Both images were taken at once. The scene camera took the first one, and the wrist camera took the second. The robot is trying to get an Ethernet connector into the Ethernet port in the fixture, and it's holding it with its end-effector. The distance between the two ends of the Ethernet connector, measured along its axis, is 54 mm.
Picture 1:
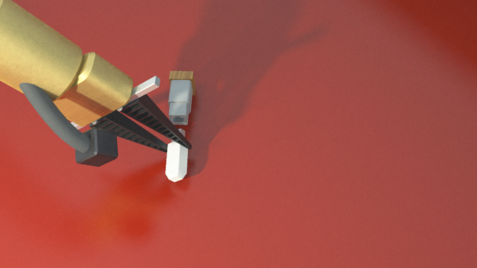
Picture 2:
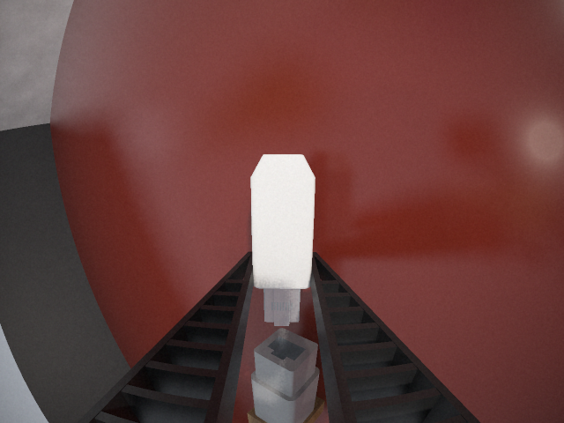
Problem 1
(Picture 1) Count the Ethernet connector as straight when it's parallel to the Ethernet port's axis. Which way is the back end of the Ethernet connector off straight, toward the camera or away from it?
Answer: Away from the camera, by 2°.
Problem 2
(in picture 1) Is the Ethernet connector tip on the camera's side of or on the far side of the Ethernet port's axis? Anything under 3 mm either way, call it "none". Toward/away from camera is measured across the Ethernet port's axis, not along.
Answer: none
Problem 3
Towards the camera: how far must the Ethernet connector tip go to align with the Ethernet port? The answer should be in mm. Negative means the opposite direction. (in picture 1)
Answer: -0.6
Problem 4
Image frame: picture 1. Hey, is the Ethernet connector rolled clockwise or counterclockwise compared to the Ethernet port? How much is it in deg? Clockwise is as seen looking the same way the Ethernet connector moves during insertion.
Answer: counterclockwise, 36°
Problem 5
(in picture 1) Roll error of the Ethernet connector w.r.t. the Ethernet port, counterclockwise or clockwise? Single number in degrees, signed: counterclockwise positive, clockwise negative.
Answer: 36
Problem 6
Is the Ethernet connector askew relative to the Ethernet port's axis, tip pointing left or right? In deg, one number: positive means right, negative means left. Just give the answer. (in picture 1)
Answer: -2
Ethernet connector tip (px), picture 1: [178, 131]
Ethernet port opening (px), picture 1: [178, 119]
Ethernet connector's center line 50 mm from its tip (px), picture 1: [176, 174]
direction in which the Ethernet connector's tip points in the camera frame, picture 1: [-0.01, -0.86, 0.52]
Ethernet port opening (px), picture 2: [286, 347]
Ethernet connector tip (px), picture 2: [281, 316]
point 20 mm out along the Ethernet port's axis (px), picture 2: [287, 306]
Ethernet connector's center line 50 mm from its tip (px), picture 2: [283, 170]
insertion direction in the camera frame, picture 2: [-0.01, 0.96, 0.28]
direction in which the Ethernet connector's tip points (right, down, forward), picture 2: [-0.01, 0.97, 0.24]
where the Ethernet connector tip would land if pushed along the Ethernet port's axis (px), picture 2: [281, 345]
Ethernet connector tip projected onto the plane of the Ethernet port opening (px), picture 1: [180, 119]
